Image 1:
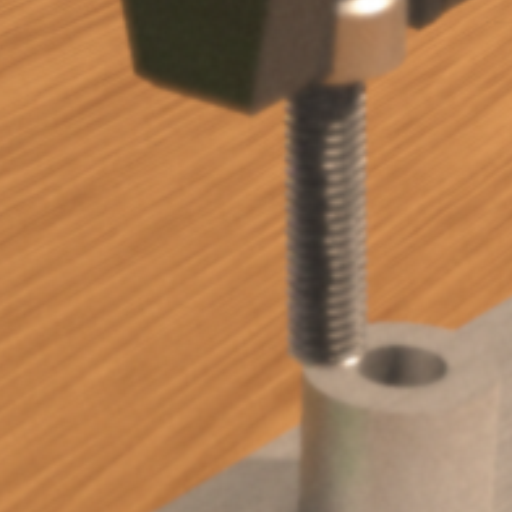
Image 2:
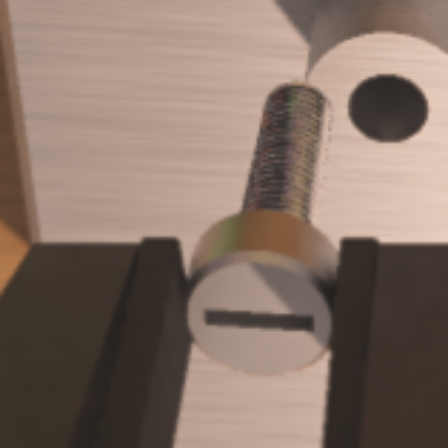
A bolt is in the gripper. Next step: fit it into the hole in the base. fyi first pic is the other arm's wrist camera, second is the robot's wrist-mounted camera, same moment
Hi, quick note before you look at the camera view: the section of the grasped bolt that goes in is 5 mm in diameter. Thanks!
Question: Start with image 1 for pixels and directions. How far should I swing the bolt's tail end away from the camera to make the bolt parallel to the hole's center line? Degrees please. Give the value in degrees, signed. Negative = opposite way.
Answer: -0.3
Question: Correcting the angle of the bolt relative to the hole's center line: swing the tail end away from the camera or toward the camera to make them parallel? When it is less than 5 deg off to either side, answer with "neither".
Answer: neither
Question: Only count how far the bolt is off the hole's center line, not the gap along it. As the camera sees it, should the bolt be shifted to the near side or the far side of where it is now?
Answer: the far side
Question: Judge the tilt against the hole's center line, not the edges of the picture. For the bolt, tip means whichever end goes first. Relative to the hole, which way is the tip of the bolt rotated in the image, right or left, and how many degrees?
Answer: Right, 2.2 degrees
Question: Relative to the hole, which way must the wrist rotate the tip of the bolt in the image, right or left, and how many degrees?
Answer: Left, 2.2 degrees
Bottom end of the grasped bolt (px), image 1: (326,353)
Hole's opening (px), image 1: (401,366)
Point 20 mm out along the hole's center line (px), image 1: (416,70)
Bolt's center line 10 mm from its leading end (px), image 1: (325,204)
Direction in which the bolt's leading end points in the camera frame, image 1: [0.04, 0.88, 0.47]
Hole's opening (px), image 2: (388,109)
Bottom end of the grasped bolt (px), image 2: (298,110)
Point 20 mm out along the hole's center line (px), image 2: (376,281)
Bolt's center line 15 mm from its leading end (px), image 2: (275,232)
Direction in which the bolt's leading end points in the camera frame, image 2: [0.01, -0.65, 0.76]
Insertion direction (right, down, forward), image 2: [0.00, -0.67, 0.74]
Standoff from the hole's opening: 3.0 mm
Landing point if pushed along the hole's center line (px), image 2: (302,88)
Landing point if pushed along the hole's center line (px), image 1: (325,395)
